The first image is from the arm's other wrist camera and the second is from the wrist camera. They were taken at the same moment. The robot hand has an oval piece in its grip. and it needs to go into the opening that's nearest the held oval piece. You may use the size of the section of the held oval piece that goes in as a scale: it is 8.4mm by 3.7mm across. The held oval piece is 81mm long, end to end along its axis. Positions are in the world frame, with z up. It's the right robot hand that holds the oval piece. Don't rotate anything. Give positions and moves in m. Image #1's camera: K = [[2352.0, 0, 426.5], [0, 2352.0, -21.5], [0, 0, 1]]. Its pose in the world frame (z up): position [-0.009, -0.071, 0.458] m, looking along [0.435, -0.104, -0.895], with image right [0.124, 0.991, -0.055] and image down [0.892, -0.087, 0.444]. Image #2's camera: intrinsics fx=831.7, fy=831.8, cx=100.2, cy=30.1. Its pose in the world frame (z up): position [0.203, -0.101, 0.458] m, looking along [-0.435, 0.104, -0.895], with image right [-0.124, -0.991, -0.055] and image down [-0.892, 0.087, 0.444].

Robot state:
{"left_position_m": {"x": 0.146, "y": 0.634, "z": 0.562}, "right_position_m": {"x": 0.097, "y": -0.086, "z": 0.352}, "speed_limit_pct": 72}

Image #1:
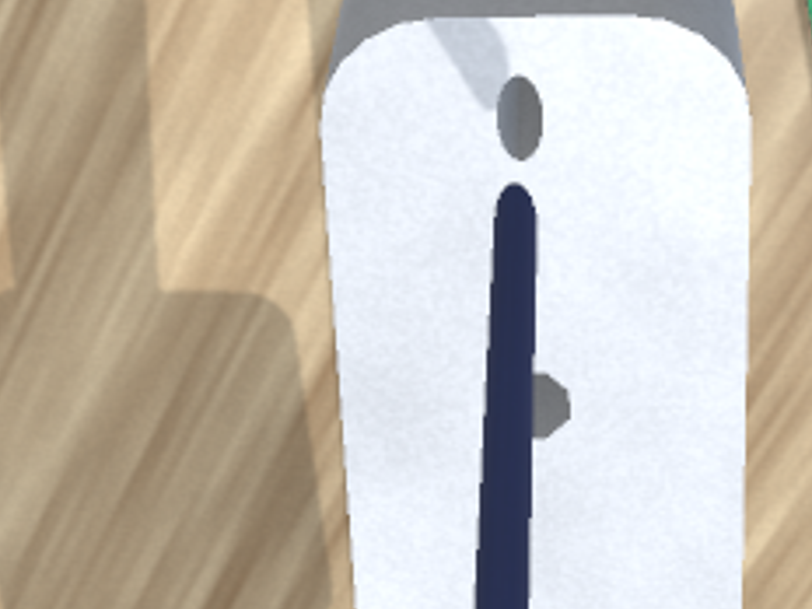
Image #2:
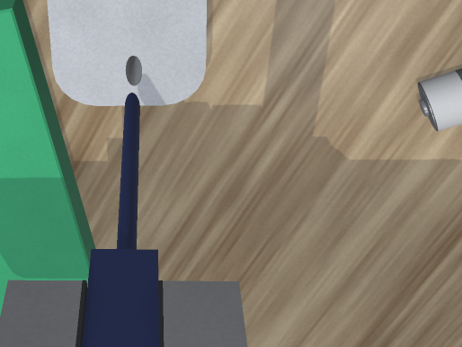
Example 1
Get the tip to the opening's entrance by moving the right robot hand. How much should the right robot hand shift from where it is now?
{"x": 0.000, "y": 0.000, "z": -0.018}
